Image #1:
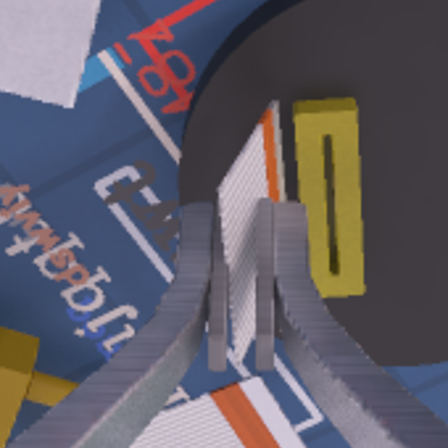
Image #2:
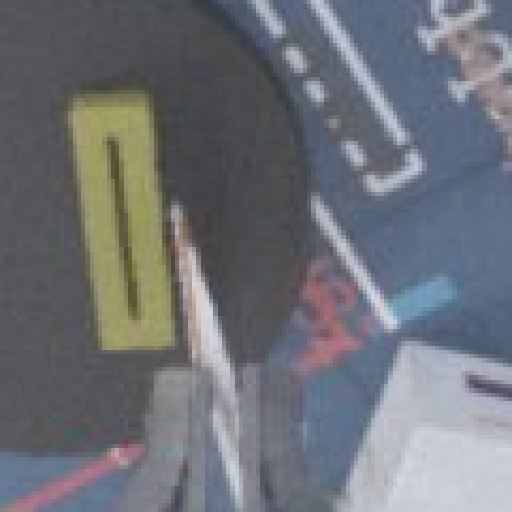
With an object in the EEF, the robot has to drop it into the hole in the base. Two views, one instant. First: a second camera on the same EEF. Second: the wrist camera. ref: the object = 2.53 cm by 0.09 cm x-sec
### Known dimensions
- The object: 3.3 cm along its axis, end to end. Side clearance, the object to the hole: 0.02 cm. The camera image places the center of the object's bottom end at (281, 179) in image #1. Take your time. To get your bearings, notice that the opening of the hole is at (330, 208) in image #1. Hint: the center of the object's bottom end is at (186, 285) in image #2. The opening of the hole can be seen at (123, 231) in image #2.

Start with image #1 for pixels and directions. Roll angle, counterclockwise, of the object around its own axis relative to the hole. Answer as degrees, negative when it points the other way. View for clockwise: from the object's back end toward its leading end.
1

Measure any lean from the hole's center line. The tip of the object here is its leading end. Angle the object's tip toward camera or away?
toward

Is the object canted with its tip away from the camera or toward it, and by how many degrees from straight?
Tip away from the camera, 8°

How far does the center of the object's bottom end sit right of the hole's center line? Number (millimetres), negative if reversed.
-7.3

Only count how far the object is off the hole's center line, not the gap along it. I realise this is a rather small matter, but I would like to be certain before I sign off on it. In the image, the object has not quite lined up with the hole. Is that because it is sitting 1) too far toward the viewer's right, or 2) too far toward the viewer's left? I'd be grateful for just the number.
2

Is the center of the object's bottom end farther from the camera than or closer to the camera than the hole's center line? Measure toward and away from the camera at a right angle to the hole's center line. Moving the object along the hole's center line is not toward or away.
closer

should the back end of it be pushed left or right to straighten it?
right

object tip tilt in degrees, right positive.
12

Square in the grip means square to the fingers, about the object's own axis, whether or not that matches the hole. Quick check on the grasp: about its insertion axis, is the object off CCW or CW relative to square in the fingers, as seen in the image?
CCW

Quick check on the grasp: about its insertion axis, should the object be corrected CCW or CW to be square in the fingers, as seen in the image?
CW

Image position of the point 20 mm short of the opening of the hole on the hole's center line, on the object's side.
(337, 284)

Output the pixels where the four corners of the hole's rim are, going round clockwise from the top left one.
(322, 136), (331, 135), (338, 276), (330, 276)

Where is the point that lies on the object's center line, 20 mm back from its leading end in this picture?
(251, 236)

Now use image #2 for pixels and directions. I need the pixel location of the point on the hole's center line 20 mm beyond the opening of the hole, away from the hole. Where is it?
(110, 312)

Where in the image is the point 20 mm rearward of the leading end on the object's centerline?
(217, 387)

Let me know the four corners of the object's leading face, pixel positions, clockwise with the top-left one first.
(171, 204), (178, 203), (199, 360), (193, 361)

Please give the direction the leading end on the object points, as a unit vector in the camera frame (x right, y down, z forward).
[-0.22, -0.61, 0.76]

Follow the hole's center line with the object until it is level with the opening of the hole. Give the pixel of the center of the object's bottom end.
(187, 277)

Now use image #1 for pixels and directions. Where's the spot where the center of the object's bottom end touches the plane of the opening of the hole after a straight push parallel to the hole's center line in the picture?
(281, 172)

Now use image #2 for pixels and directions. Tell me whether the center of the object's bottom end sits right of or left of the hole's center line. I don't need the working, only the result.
right
